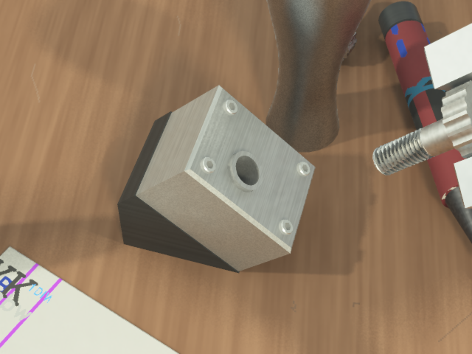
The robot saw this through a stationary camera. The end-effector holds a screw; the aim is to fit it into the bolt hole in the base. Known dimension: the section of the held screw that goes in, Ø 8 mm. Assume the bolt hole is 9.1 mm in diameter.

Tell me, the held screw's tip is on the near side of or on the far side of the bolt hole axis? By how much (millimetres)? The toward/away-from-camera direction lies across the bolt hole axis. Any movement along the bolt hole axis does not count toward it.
far side, 3.3 mm
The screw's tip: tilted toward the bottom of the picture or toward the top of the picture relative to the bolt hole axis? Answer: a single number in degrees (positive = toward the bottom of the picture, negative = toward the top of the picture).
0
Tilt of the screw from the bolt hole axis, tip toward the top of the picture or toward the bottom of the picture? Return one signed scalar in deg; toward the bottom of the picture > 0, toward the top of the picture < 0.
0
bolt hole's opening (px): (247, 170)
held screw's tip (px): (382, 161)
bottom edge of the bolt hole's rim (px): (253, 184)
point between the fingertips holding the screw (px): (462, 129)
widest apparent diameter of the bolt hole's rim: 31 px
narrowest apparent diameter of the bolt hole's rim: 21 px
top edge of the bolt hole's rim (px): (241, 156)
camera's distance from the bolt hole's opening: 25.6 cm
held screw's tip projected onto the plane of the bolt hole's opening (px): (272, 206)
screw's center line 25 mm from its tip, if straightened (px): (461, 129)
